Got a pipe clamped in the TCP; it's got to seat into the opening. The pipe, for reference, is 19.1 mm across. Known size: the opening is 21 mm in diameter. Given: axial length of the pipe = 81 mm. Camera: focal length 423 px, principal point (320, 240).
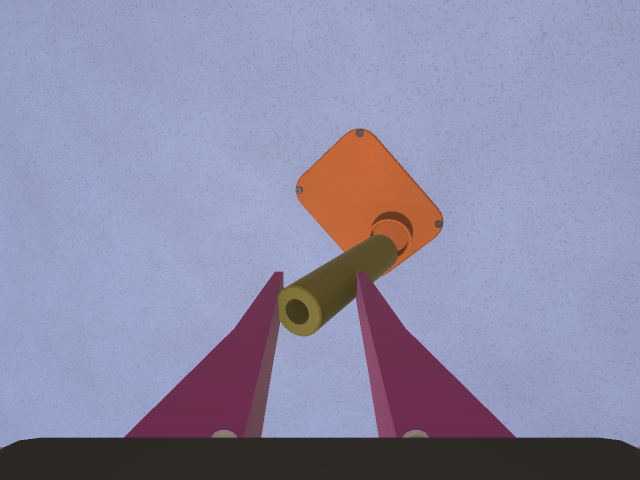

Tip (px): (379, 252)
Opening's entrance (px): (388, 240)
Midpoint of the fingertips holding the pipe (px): (320, 284)
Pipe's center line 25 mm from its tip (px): (360, 266)
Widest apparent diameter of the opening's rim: 38 px
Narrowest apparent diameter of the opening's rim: 35 px
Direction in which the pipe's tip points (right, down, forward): [0.48, -0.23, 0.85]
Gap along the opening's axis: 22.5 mm
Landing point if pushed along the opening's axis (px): (384, 240)
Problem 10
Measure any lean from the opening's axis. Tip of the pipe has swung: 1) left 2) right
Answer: 2
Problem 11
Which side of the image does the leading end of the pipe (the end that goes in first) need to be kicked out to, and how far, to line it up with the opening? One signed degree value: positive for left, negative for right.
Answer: 15°
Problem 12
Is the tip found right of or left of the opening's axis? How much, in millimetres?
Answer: 2.5 mm left
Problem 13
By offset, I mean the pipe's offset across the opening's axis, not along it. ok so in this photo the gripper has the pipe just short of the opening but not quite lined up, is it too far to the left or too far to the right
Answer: too far to the left
